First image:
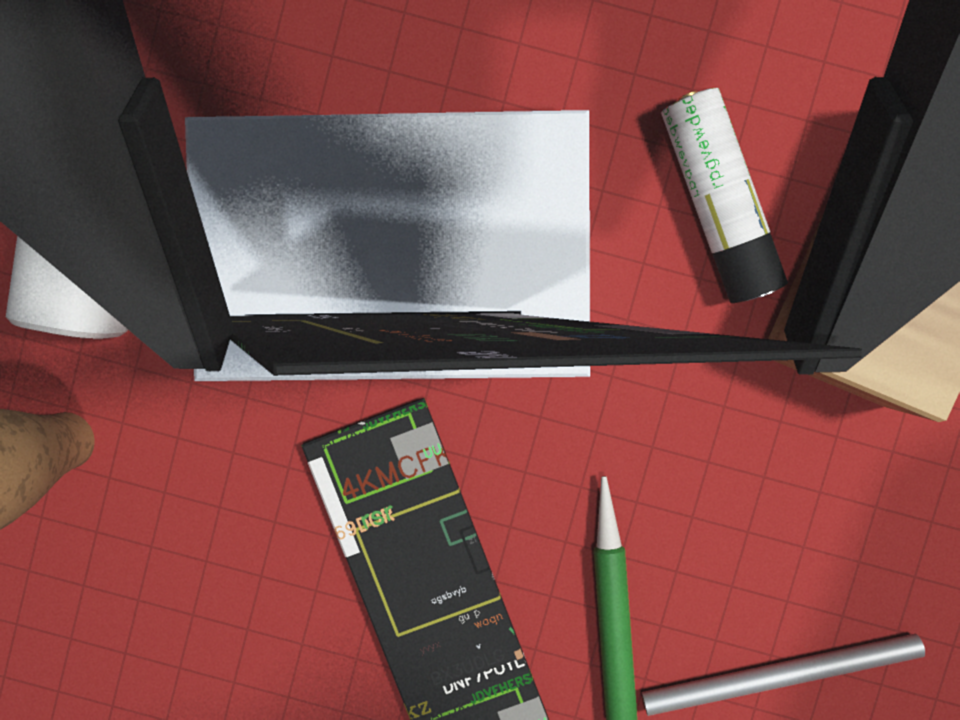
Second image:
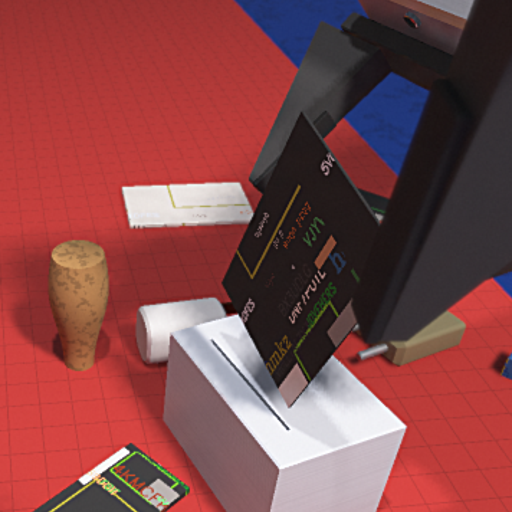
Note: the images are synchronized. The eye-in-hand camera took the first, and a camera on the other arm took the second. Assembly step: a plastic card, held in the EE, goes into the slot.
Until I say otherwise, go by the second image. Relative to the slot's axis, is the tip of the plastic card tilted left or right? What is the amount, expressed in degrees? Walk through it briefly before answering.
Tip at (254, 342)
50 mm back along its center line: (303, 261)
If it were straight, that would be at (275, 222)
The difference has a component of 33.7 px right
At about 3.33 px/mm, that's 33.7 / 3.33 = 10.1 mm
Its back end leans asin(10.1 / 50) = 12° that way, so its tip points left
Answer: left, 12°

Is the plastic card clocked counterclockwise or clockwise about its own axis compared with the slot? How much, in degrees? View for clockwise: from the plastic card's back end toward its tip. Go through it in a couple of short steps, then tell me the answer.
Across its tip, its midline runs from (223, 285) to (287, 404)
Matched to the slot, that would run from (222, 286) to (288, 404)
So it's rolled about 1° clockwise
Answer: clockwise, 1°

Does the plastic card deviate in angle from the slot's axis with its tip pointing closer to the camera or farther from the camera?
farther
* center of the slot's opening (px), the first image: (382, 315)
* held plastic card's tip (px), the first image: (368, 317)
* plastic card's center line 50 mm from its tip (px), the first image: (463, 334)
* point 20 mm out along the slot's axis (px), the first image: (367, 317)
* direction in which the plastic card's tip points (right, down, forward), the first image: [-0.35, -0.09, 0.93]
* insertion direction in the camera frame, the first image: [0.02, -0.07, 1.00]
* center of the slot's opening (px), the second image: (247, 381)
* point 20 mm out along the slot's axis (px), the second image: (254, 340)
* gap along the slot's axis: 18.8 mm
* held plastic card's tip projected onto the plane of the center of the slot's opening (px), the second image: (247, 381)
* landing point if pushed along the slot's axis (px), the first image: (382, 315)
